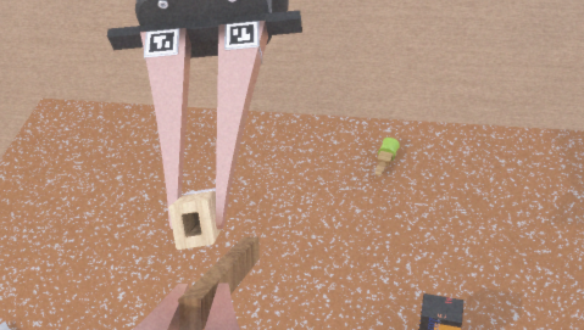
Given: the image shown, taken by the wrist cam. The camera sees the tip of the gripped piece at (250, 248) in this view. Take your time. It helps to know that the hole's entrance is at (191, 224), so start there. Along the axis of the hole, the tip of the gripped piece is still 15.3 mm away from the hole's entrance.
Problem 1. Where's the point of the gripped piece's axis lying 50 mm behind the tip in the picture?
(217, 285)

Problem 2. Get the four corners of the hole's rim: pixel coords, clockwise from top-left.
(181, 214), (198, 211), (202, 235), (185, 237)

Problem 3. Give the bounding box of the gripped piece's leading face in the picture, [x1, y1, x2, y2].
[242, 236, 259, 260]

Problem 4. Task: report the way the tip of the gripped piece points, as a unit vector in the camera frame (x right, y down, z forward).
[0.16, -0.09, 0.98]

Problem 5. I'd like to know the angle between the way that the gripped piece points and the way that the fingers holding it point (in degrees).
10°

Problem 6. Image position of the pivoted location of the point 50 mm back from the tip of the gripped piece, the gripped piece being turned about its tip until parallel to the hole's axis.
(241, 283)

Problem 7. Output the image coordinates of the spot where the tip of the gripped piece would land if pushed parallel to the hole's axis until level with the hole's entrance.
(253, 240)

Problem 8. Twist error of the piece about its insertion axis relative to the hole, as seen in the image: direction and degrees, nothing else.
clockwise 8°

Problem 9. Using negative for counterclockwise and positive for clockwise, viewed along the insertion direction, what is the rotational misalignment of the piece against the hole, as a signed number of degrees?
+8°

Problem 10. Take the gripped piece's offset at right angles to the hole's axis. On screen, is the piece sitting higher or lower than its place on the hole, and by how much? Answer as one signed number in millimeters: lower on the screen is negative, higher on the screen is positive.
-6.2 mm

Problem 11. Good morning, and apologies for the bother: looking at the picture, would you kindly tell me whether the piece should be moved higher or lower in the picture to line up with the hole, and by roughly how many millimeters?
Higher, by 6.2 mm

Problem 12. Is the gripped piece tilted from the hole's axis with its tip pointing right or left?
right

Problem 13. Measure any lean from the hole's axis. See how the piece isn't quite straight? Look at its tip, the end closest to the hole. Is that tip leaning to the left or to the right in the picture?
Right

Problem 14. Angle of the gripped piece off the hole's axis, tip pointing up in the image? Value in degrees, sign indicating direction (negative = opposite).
+1

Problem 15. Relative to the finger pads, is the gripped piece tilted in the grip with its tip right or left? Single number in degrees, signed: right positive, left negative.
+9
